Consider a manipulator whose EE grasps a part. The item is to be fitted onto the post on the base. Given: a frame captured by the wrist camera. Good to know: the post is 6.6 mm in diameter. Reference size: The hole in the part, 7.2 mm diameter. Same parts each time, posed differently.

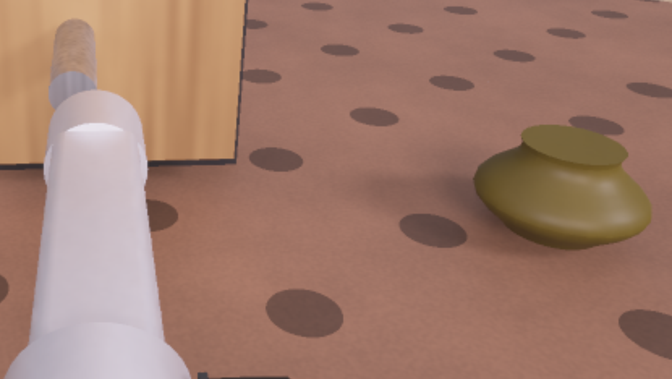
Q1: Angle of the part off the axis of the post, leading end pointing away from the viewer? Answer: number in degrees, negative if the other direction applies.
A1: 1
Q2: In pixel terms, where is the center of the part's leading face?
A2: (95, 132)
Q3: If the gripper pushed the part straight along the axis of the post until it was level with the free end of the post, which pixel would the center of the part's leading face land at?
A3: (94, 101)

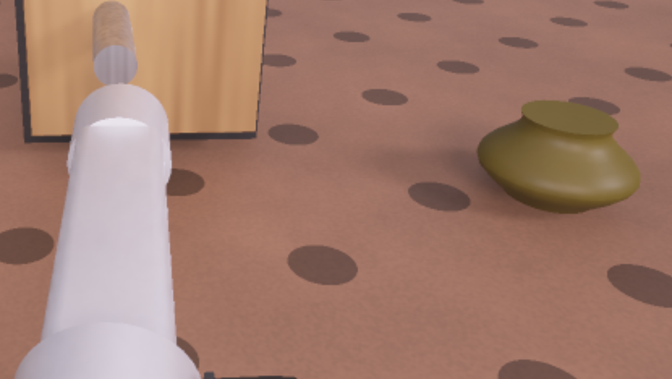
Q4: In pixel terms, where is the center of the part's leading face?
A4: (121, 126)
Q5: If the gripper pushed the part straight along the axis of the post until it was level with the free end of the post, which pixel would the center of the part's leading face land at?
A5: (115, 65)

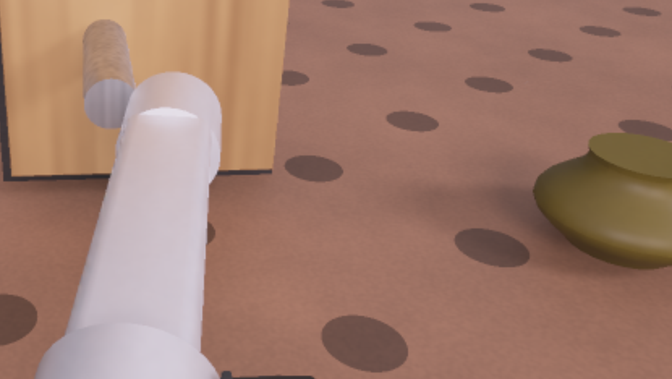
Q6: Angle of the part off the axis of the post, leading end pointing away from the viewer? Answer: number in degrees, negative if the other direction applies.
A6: 0
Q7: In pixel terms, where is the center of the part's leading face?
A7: (174, 114)
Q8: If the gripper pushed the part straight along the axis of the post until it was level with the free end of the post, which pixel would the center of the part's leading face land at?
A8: (172, 110)
